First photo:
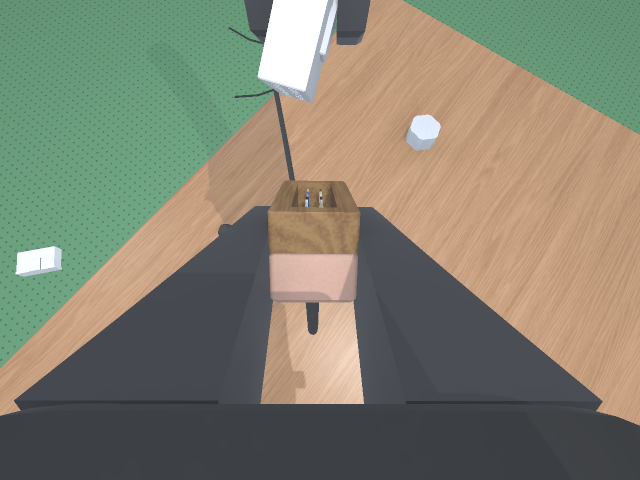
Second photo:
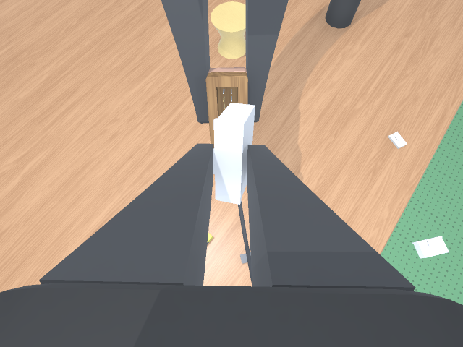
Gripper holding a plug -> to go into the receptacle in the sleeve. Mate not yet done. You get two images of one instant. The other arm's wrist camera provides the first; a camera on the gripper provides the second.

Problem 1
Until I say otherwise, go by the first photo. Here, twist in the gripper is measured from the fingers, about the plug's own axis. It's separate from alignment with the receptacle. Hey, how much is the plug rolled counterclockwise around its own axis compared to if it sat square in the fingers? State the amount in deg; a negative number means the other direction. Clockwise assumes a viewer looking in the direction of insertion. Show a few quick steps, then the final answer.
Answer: Across its leading end, its midline runs from (270, 87) to (309, 98)
Square in the fingers, that would run from (270, 87) to (309, 98)
So it's rolled about 0°
Answer: 0

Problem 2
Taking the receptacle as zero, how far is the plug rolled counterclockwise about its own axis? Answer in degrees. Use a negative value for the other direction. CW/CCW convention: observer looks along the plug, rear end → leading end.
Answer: -2

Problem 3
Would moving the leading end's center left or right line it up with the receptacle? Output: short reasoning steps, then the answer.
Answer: Leading end at (290, 92), receptacle at (314, 193)
Gap along the axis ≈ 27.2 mm
Pushed straight in, it lands at (291, 192)
Its miss has a component of 23.2 px left
Scale that way ≈ 3.41 px/mm
Offset = 23.2 / 3.41 = 6.8 mm
Answer: Right
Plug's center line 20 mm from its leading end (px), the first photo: (309, 11)
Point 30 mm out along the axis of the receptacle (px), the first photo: (315, 82)
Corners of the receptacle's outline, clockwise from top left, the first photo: (297, 182), (330, 183), (337, 207), (291, 206)
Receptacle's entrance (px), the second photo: (228, 120)
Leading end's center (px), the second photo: (241, 141)
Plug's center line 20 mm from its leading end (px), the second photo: (230, 162)
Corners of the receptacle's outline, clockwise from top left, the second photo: (216, 87), (237, 86), (238, 149), (219, 149)
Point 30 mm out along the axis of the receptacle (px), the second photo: (226, 144)
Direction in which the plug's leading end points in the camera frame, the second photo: [0.26, -0.53, 0.80]
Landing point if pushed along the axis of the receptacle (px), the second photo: (240, 120)

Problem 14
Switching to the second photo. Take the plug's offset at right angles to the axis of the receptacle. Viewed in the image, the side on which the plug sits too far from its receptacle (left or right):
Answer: Right

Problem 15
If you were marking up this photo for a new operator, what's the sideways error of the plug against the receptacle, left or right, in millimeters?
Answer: Right, 6.8 mm

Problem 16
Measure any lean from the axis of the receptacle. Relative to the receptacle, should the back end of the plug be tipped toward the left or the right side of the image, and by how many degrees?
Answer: Toward the right side, 15 degrees
